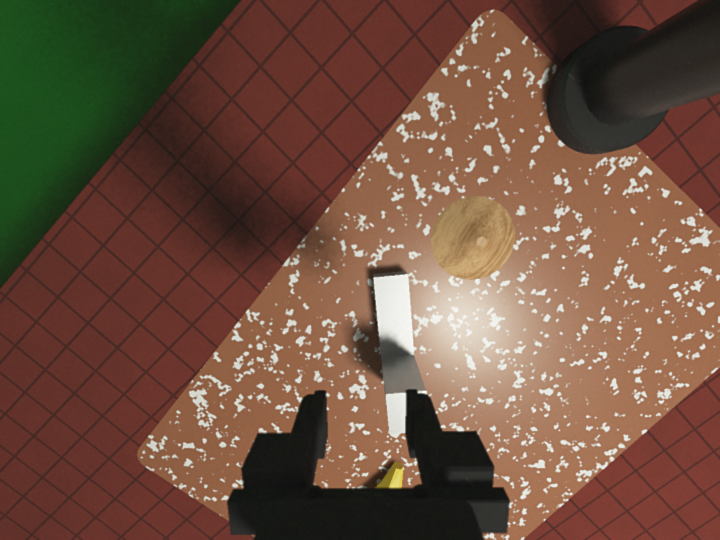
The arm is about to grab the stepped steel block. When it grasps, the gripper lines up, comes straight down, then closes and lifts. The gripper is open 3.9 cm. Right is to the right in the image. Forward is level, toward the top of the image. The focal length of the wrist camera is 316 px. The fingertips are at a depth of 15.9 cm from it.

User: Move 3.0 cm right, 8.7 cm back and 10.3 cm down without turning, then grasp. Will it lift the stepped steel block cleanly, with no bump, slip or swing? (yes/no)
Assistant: no

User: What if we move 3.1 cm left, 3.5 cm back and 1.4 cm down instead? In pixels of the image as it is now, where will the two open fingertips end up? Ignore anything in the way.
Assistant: [276, 451] and [345, 451]

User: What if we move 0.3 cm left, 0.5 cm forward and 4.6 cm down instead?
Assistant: [331, 360] and [391, 360]

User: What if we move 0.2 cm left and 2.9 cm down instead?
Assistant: [328, 381] and [394, 381]

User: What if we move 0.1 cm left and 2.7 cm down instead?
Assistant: [331, 382] and [397, 382]

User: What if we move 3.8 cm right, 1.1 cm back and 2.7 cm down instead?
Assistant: [396, 401] and [462, 400]

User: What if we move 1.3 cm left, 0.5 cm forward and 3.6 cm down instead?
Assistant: [312, 368] and [376, 367]

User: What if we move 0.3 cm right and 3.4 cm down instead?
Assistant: [339, 377] and [403, 376]

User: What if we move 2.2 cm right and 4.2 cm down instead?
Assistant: [369, 371] and [431, 370]
